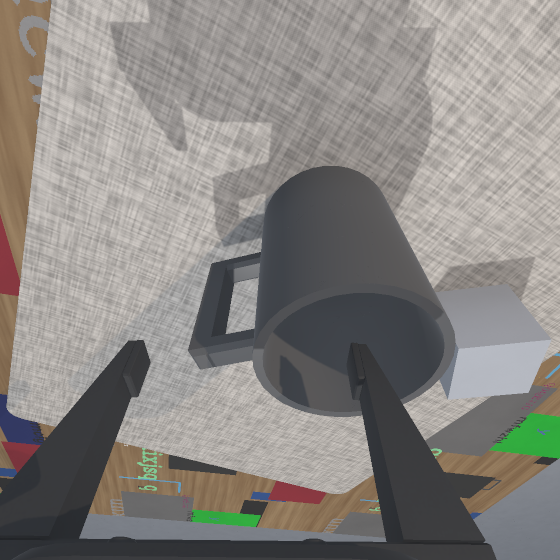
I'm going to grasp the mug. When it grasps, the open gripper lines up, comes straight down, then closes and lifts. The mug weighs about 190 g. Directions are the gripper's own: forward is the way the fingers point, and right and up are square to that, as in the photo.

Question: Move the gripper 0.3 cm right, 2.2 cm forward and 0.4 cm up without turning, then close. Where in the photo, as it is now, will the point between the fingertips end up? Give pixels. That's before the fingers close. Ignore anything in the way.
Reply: (259, 302)

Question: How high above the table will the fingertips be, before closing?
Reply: 6.9 cm

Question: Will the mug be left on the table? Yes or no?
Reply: No

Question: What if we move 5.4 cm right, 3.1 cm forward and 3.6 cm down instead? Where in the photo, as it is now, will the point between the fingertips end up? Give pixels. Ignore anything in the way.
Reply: (367, 354)

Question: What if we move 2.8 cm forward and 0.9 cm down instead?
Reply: (253, 316)

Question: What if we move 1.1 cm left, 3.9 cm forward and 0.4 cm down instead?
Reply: (230, 289)

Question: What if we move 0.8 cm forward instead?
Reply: (250, 334)

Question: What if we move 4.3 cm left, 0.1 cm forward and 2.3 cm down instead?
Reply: (141, 387)

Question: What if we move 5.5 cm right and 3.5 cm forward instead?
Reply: (382, 290)

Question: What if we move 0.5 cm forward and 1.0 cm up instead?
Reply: (247, 322)
